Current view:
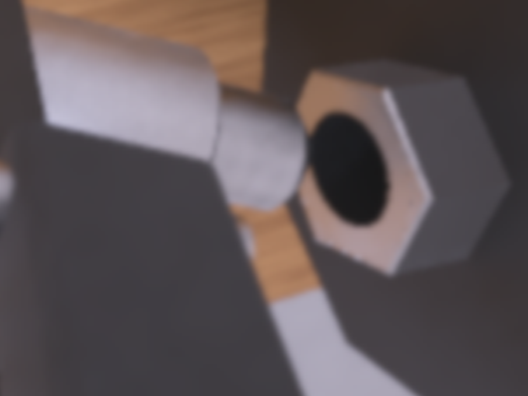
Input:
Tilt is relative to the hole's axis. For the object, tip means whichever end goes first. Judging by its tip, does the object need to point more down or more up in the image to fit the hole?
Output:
up

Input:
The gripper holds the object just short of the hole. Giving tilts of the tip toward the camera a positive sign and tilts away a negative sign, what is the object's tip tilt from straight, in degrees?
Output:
+4°

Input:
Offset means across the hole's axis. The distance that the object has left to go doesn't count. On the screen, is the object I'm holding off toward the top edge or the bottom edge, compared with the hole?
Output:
top
